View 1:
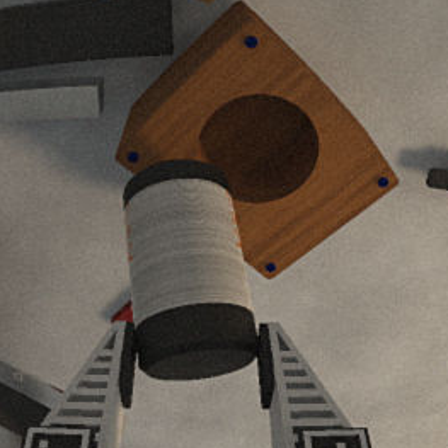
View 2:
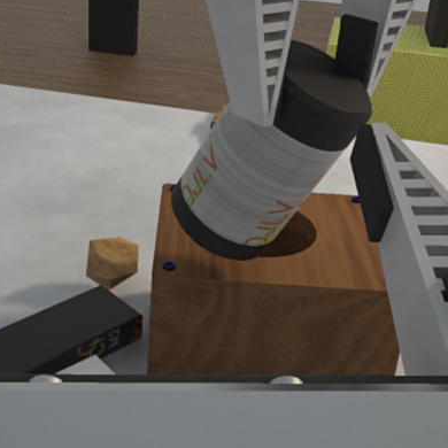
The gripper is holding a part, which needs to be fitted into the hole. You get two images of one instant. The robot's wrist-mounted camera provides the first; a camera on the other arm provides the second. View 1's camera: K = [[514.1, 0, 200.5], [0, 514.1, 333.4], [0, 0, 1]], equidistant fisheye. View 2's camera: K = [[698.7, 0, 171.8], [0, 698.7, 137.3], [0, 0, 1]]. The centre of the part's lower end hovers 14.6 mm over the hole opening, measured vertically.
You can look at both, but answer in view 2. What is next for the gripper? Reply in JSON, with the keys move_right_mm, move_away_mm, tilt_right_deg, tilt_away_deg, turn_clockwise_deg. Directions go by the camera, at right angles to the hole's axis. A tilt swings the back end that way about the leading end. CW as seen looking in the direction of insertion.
{"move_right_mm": 13.7, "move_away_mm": 26.6, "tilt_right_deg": -25, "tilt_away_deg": 12, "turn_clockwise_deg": 0}
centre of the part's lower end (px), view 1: (175, 187)
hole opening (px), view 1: (258, 151)
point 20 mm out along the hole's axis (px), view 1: (264, 177)
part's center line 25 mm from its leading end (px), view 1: (184, 252)
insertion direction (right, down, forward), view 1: [0.00, -0.71, 0.70]
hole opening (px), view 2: (256, 225)
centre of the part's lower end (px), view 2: (217, 220)
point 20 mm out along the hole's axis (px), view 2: (262, 176)
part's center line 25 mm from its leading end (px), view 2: (255, 167)
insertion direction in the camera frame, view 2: [-0.05, 0.93, 0.37]
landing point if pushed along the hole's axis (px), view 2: (213, 259)
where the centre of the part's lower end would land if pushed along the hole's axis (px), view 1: (176, 168)
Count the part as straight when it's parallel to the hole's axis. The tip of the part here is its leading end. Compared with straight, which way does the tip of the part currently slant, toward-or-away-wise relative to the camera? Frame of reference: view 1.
Toward the camera
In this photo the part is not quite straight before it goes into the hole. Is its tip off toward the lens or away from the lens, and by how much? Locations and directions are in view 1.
Toward the lens, 27°
